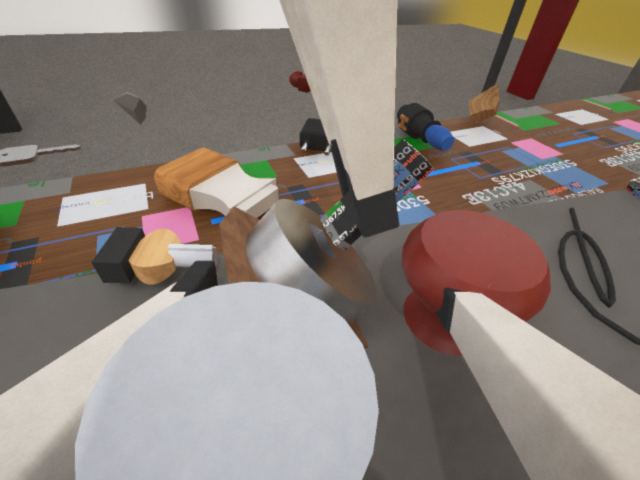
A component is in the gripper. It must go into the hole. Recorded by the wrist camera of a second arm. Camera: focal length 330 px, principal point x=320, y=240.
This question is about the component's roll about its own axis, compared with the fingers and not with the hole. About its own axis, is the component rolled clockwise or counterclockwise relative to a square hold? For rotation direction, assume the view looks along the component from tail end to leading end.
Counterclockwise
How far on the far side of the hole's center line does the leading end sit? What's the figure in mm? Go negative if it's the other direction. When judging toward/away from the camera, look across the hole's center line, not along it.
1.3
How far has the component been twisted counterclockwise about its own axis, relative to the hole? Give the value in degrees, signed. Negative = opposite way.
2
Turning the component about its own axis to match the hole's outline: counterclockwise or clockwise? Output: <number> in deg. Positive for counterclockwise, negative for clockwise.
-2
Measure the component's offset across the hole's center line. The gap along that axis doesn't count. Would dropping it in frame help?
No
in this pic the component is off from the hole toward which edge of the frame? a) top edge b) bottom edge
b
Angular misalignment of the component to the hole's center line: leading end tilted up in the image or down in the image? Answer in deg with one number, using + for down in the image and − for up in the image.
-1
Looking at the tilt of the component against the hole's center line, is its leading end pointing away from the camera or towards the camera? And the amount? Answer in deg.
Towards, 2°
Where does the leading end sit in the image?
x=331, y=234
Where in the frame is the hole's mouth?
x=321, y=239
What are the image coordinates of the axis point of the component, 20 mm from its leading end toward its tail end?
x=365, y=203
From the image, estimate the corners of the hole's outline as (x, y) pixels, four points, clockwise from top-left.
x=307, y=221, x=322, y=230, x=336, y=259, x=321, y=250
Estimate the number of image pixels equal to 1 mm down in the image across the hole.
2.3
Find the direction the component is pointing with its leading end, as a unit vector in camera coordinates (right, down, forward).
[-0.69, 0.66, 0.29]
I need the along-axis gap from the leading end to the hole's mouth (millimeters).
4.4 mm
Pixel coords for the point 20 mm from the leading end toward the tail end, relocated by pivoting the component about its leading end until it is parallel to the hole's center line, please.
x=364, y=202
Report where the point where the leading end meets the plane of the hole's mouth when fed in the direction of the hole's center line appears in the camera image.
x=324, y=241
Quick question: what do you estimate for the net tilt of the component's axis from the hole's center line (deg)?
2°
